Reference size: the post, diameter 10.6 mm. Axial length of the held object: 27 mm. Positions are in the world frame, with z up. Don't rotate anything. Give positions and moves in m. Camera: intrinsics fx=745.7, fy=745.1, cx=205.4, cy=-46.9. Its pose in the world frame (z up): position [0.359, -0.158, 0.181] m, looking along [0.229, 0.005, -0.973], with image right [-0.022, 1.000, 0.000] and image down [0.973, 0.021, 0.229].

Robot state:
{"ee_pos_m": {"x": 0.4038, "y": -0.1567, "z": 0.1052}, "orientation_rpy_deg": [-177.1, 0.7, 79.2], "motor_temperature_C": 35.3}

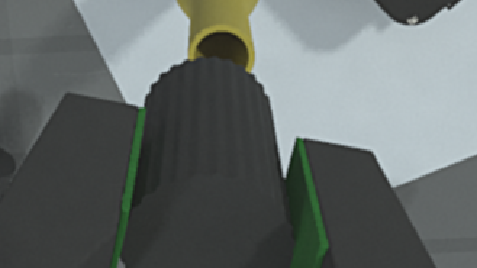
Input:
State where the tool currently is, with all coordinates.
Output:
{"x": 0.4038, "y": -0.1567, "z": 0.1052}
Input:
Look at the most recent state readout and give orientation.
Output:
[-177.1, 0.7, 79.2]
